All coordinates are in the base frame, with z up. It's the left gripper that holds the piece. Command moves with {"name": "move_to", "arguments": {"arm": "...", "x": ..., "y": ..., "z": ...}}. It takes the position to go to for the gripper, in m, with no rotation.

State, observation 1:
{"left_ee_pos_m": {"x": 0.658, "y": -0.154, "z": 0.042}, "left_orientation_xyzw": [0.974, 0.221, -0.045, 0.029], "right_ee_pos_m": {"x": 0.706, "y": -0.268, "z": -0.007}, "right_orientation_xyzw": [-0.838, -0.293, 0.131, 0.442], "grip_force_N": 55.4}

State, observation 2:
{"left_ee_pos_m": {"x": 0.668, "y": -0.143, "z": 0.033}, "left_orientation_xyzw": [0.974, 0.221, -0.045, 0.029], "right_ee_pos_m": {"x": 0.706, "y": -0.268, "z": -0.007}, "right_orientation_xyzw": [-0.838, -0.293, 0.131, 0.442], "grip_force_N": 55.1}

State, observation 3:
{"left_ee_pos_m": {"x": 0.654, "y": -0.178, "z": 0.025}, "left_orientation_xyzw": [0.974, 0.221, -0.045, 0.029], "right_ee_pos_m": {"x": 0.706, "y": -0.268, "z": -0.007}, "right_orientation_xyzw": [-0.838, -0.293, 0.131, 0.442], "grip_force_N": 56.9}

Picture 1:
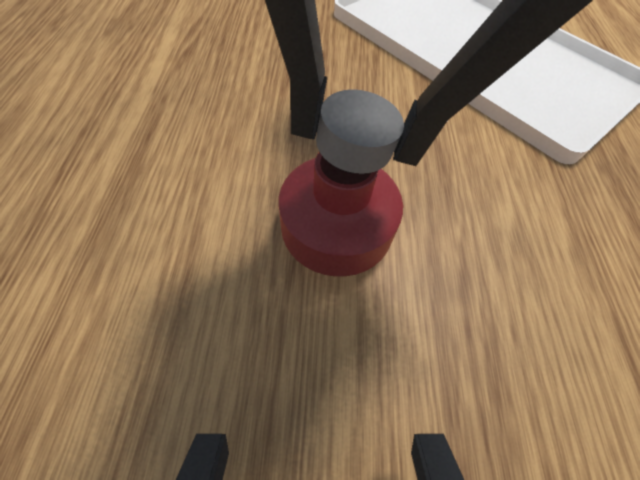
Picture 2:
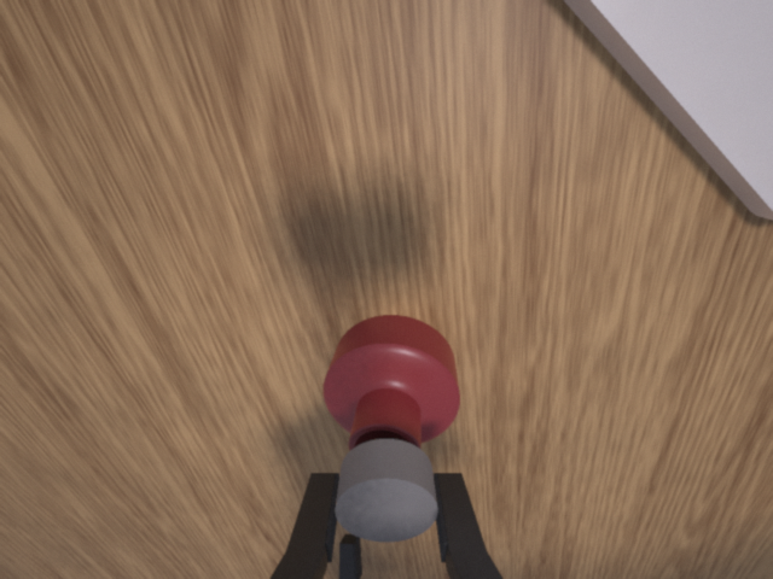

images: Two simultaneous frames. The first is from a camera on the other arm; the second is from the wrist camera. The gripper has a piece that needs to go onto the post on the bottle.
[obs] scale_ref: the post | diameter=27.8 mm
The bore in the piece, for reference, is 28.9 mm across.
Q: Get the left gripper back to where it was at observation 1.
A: {"name": "move_to", "arguments": {"arm": "left", "x": 0.658, "y": -0.154, "z": 0.042}}
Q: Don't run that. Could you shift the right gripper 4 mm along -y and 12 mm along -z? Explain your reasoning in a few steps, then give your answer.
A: Now at {"x": 0.706, "y": -0.268, "z": -0.007}
Move by {"x": 0.000, "y": -0.004, "z": -0.012}
x: 0.706 + 0.000 = 0.706
y: -0.268 - 0.004 = -0.272
z: -0.007 - 0.012 = -0.019
Answer: {"name": "move_to", "arguments": {"arm": "right", "x": 0.706, "y": -0.272, "z": -0.019}}
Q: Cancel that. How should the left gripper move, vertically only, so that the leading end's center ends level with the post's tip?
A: {"name": "move_to", "arguments": {"arm": "left", "x": 0.654, "y": -0.178, "z": 0.016}}
